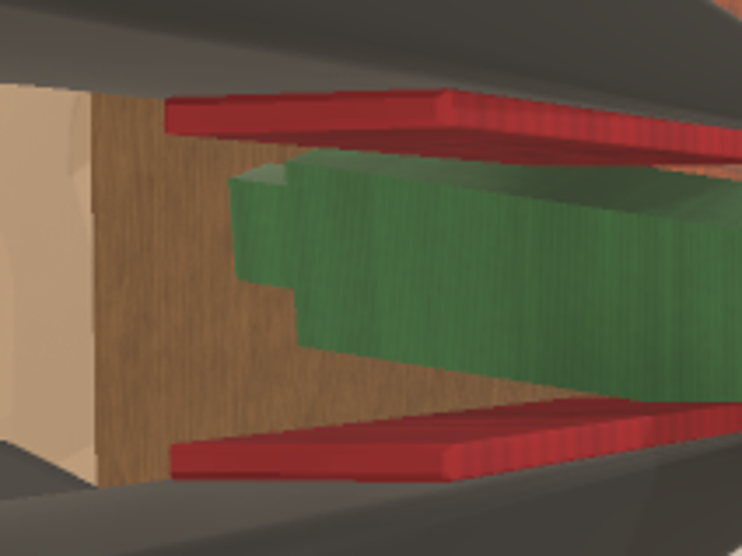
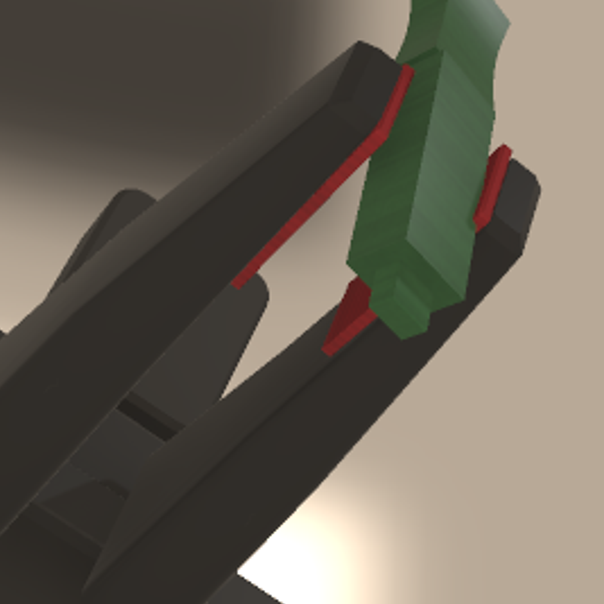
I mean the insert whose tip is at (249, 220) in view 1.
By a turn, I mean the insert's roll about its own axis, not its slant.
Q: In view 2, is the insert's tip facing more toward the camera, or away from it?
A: Toward

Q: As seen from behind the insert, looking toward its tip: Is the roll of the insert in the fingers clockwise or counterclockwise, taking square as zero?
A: Counterclockwise
